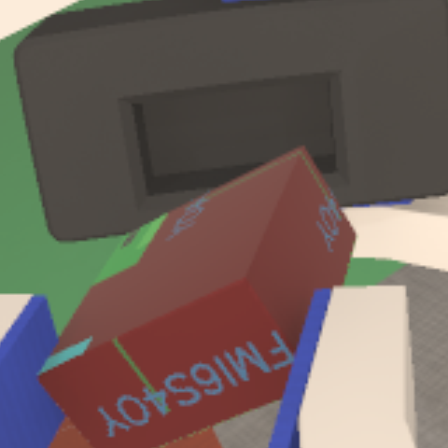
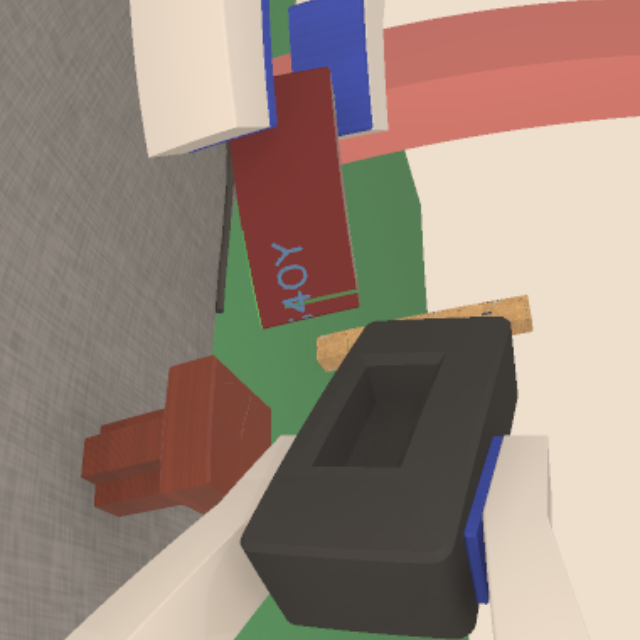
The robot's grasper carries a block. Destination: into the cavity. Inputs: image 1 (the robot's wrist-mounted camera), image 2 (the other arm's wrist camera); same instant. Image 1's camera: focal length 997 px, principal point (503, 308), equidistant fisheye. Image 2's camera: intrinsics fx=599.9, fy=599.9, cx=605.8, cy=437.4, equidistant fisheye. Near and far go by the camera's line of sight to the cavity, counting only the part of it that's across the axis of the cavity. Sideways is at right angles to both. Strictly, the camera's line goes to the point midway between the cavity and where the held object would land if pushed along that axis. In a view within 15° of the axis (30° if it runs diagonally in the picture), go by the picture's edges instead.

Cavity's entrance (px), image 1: (235, 141)
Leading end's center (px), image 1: (238, 233)
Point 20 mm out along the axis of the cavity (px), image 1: (230, 182)
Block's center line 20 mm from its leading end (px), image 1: (205, 302)
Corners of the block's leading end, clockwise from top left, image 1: (125, 234), (303, 144), (357, 234), (181, 313)
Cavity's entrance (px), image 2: (376, 402)
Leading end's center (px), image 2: (315, 299)
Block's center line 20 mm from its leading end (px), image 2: (298, 192)
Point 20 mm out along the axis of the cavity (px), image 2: (354, 314)
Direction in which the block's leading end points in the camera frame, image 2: [0.05, 0.89, 0.45]
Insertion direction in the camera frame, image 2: [0.00, 0.78, 0.63]
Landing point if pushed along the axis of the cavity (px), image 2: (344, 404)
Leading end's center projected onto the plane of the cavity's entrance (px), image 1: (242, 179)
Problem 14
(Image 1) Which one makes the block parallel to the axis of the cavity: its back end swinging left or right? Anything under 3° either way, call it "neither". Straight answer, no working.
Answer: Right
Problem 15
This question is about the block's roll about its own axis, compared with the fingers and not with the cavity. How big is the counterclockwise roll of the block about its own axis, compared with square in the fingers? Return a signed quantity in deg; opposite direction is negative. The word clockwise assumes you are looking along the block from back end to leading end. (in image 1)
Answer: +24
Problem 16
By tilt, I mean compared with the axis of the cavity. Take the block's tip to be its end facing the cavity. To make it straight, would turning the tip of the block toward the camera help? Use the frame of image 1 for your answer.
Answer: No
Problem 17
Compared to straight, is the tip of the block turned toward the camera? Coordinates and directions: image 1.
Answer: Yes
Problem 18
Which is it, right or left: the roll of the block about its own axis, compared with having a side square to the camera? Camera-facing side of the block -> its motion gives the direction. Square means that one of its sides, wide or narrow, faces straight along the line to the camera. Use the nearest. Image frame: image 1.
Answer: Right
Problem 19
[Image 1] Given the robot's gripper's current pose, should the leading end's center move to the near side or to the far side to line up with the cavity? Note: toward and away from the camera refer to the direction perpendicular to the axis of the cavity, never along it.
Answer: Near side
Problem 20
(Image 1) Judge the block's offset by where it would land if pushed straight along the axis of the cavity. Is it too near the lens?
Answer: No
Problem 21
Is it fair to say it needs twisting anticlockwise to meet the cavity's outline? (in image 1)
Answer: No
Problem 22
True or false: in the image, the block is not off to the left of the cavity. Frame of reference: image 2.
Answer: False
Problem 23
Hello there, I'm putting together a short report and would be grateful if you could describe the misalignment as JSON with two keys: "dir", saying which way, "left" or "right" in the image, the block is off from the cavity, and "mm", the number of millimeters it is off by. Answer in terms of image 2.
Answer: {"dir": "left", "mm": 6}
